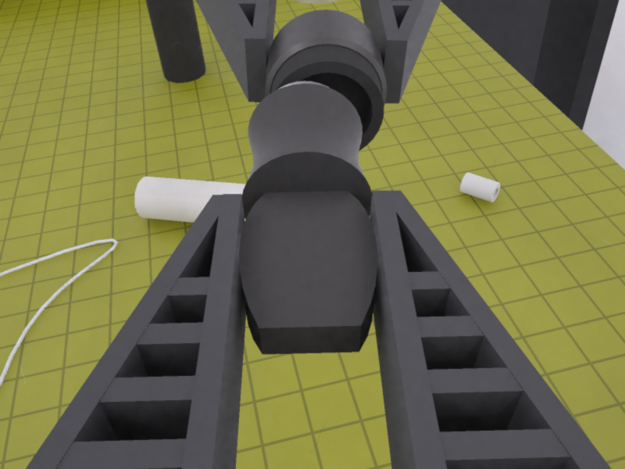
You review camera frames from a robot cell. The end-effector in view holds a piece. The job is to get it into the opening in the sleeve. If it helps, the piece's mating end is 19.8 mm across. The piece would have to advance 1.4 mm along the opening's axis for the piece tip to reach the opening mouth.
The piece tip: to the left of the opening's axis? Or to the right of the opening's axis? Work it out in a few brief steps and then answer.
Tip at (304, 118), opening at (327, 114)
Gap along the axis ≈ 1.4 mm
Pushed straight in, it lands at (304, 115)
Its miss has a component of 22.3 px to the left
Scale that way ≈ 4.44 px/mm
Offset = 22.3 / 4.44 = 5.0 mm
Answer: left
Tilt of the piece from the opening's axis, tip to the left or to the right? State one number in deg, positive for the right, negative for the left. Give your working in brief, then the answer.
Tip at (304, 118)
50 mm back along its center line: (309, 288)
If it were straight, that would be at (305, 286)
The difference has a component of 3.1 px to the right
At about 6.16 px/mm, that's 3.1 / 6.16 = 0.5 mm
Its tail end leans asin(0.5 / 50) = 1° that way, so its tip points to the left
Answer: -1
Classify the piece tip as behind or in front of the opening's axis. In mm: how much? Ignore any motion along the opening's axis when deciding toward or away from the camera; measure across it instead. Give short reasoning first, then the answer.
Tip at (304, 118), opening at (327, 114)
Gap along the axis ≈ 1.4 mm
Pushed straight in, it lands at (304, 115)
Its miss has a component of 0.5 px away from the viewer
Scale that way ≈ 3.85 px/mm
Offset = 0.5 / 3.85 = 0.1 mm
Answer: behind, 0.1 mm
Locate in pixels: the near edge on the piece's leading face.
(303, 81)
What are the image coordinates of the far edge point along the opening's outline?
(327, 151)
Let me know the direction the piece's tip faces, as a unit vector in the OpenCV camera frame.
[-0.02, -0.69, 0.72]
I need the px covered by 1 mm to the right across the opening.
4.4
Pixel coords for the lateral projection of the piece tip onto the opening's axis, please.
(327, 117)
